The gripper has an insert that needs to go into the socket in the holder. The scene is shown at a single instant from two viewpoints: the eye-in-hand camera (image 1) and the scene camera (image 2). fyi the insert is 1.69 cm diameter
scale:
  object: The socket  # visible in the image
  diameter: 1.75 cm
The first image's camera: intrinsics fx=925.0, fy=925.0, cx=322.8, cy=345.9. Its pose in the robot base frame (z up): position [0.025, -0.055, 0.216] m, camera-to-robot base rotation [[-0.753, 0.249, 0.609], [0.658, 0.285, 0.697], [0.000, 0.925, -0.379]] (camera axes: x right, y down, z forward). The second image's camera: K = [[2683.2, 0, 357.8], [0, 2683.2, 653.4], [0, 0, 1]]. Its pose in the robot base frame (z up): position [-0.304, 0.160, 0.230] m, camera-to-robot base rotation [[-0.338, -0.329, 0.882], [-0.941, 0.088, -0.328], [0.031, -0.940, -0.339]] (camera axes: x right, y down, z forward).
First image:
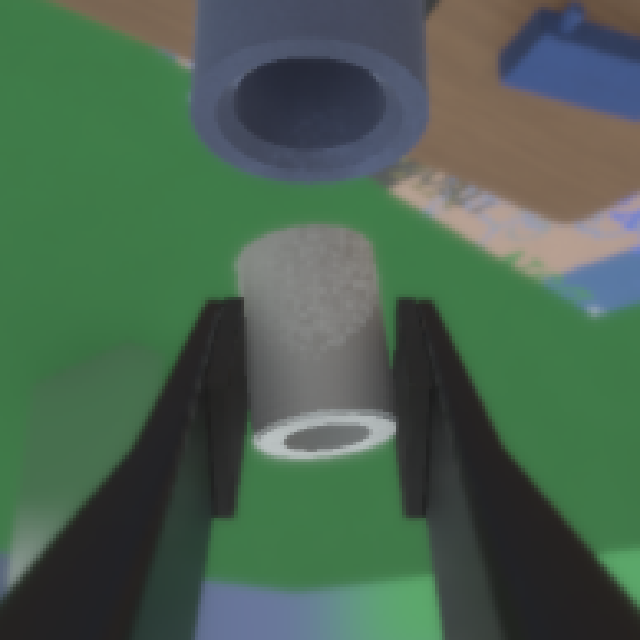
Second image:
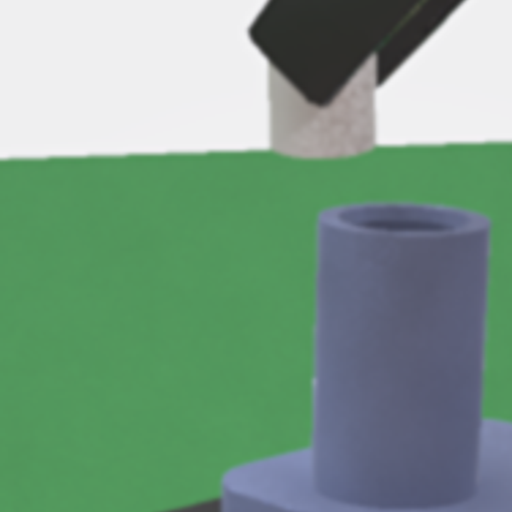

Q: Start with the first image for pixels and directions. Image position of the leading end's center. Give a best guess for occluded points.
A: [304, 259]

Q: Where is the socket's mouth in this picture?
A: [309, 119]

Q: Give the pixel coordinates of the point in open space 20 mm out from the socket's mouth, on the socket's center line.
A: [308, 278]

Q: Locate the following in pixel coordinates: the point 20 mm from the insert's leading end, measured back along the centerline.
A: [324, 413]

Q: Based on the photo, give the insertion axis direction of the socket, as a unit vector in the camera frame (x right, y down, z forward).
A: [0.00, -0.93, 0.38]

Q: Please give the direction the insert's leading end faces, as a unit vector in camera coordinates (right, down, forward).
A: [-0.12, -0.92, 0.38]

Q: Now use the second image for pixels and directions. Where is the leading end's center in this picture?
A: [322, 143]

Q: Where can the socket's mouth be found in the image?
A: [404, 218]

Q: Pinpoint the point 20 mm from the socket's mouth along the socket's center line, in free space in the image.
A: [409, 88]

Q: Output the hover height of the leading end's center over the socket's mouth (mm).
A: 10.4 mm

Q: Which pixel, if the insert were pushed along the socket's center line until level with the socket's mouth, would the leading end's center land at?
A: [321, 209]

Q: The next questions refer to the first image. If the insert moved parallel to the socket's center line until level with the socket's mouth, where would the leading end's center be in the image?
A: [305, 187]

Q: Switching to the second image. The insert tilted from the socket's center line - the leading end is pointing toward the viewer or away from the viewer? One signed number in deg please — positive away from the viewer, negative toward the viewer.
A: 6

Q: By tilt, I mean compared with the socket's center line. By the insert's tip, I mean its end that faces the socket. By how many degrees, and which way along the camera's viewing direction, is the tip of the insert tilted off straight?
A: 6° away from the camera

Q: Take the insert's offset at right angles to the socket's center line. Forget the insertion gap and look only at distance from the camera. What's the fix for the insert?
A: Move it toward the camera.

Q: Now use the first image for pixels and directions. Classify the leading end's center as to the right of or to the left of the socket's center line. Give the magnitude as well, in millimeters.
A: left, 0.4 mm
